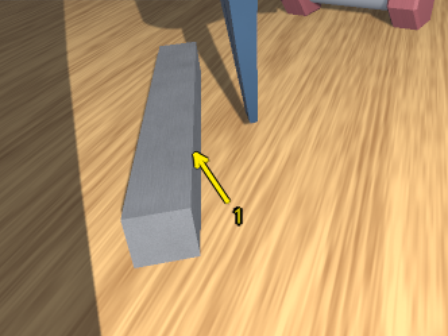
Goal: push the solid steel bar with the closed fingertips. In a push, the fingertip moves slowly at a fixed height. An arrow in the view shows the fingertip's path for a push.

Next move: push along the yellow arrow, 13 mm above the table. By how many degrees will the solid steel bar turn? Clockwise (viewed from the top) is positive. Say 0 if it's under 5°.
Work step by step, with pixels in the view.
The push goes from (227, 201) to (195, 154).
In the view, it goes mostly up.
The center of mass is at (174, 121).
The push's line passes through the center of mass.
Pushing up, through the center of mass, slides it with almost no turn.
Answer: 0
